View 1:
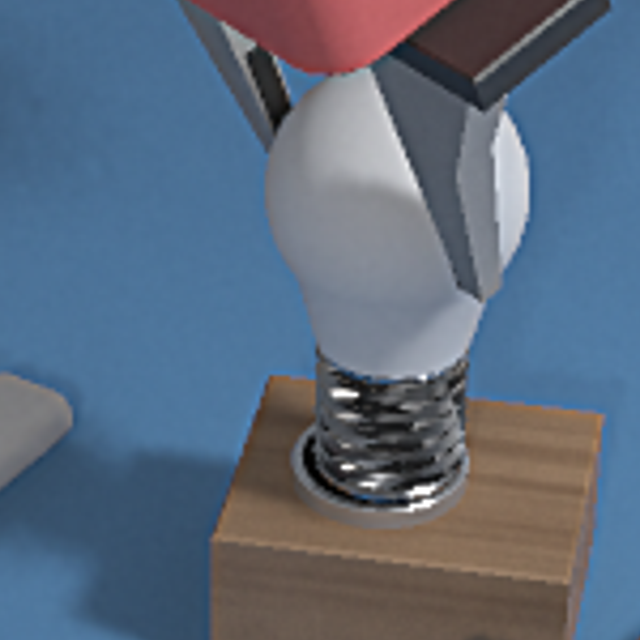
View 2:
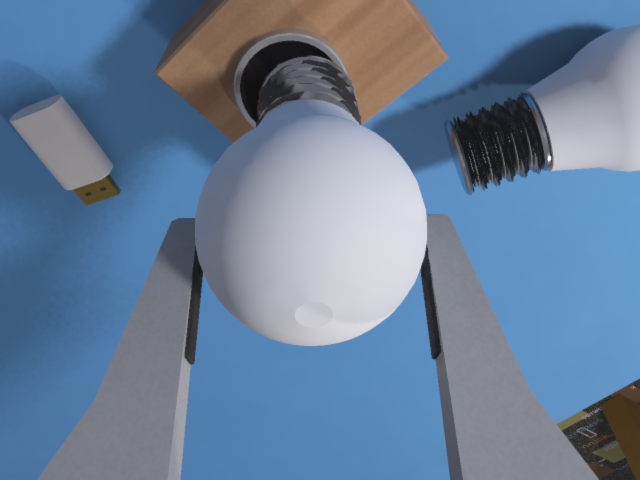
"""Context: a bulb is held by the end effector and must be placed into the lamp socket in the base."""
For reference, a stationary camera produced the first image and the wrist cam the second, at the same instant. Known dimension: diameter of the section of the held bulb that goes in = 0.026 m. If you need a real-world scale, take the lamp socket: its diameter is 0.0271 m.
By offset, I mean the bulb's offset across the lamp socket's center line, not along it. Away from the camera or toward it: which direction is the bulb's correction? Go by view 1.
Away from the camera.
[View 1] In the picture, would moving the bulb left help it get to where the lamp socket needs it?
Yes
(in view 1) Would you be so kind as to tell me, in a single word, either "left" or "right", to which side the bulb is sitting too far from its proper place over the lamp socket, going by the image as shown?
right
